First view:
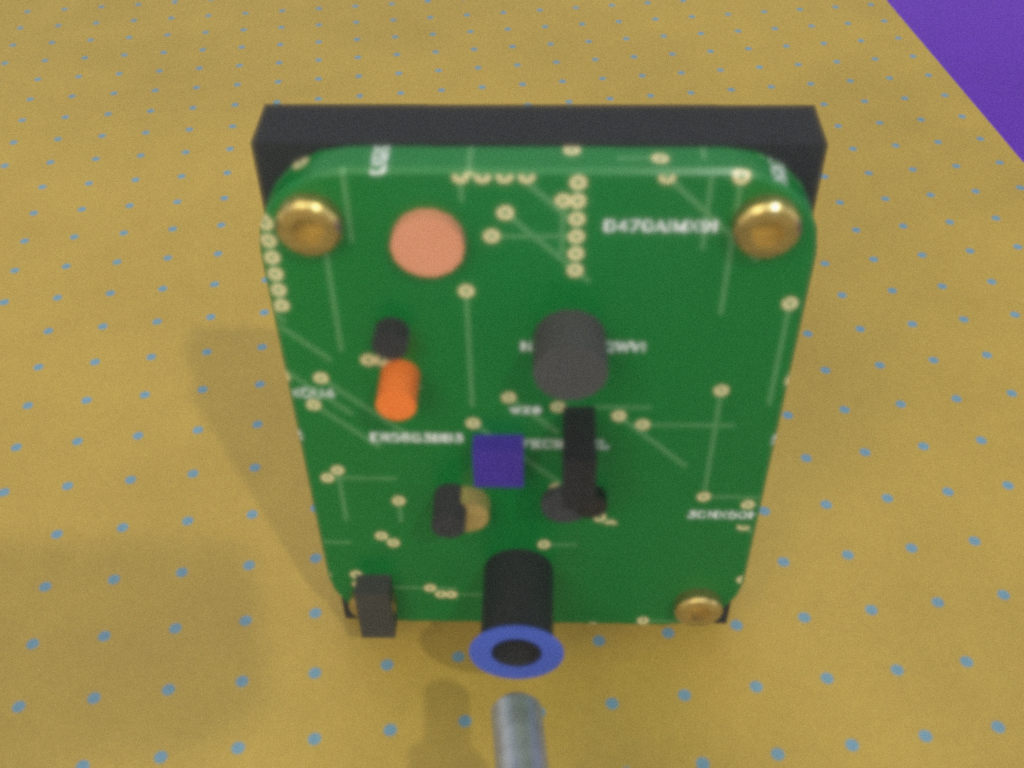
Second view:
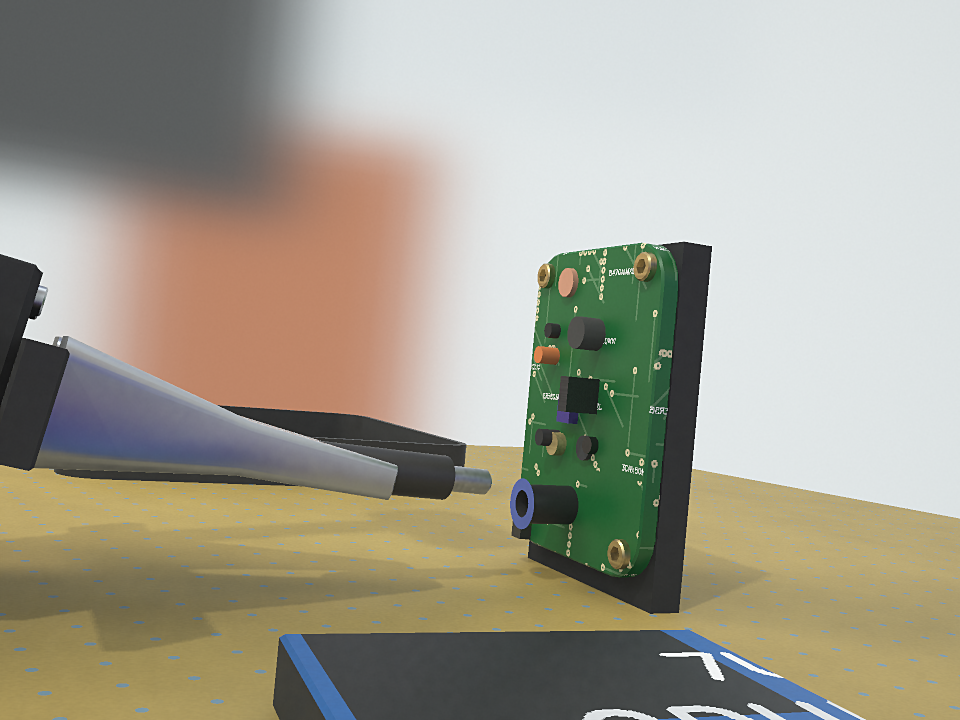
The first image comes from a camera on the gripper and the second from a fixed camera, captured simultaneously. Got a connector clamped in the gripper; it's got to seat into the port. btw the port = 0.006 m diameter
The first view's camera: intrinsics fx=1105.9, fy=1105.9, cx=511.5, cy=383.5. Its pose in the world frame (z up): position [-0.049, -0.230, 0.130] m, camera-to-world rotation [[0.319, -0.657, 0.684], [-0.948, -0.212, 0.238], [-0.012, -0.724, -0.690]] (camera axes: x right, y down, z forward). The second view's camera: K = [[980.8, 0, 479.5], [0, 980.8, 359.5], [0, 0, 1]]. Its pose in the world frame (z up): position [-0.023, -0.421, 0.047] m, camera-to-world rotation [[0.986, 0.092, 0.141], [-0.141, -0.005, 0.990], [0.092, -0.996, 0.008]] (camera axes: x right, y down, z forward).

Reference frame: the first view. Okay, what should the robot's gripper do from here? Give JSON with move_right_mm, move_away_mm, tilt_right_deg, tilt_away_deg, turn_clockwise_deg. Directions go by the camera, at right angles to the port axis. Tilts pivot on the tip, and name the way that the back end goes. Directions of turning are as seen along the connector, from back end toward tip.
{"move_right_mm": 0.0, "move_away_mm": 4.5, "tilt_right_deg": -6, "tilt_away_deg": 4, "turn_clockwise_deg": 0}
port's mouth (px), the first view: [516, 652]
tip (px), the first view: [515, 702]
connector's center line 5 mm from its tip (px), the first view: [519, 743]
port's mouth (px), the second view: [521, 503]
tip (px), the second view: [487, 482]
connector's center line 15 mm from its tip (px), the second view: [427, 476]
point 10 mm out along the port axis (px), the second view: [481, 502]
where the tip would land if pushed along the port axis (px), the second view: [524, 483]
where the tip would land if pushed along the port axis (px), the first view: [517, 631]
